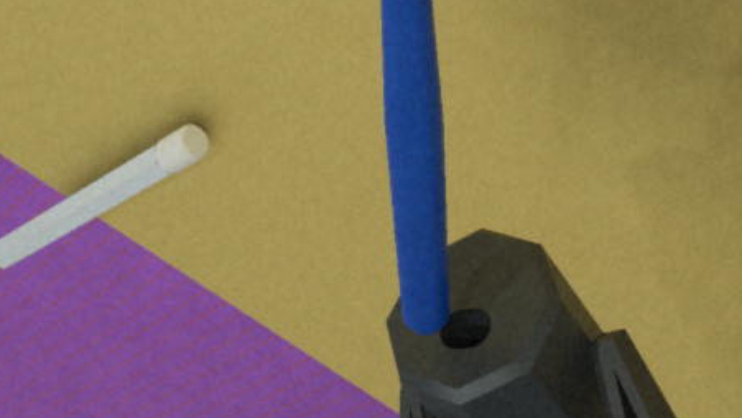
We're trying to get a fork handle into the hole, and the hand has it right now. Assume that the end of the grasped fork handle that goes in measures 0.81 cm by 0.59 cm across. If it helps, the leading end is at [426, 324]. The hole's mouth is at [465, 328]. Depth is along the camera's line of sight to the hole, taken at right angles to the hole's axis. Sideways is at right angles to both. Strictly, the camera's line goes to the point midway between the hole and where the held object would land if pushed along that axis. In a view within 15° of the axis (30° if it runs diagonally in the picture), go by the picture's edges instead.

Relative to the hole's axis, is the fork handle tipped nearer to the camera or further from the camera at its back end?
Nearer
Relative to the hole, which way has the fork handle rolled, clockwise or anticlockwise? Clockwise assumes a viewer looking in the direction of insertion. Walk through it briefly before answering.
Across its leading end, its midline runs from [412, 325] to [440, 324]
Matched to the hole, that would run from [412, 323] to [440, 326]
So it's rolled about 7° anticlockwise
Final answer: Anticlockwise
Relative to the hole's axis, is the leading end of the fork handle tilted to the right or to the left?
Left
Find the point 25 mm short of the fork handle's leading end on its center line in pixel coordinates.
[422, 251]
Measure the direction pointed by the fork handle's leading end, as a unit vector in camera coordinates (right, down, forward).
[0.01, 0.66, 0.75]
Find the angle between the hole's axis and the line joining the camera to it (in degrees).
37
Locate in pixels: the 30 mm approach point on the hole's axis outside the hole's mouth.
[389, 240]
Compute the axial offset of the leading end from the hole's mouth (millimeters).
5.8
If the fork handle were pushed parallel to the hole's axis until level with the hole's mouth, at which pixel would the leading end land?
[440, 340]
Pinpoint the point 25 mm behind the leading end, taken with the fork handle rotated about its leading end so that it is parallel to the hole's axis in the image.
[360, 251]
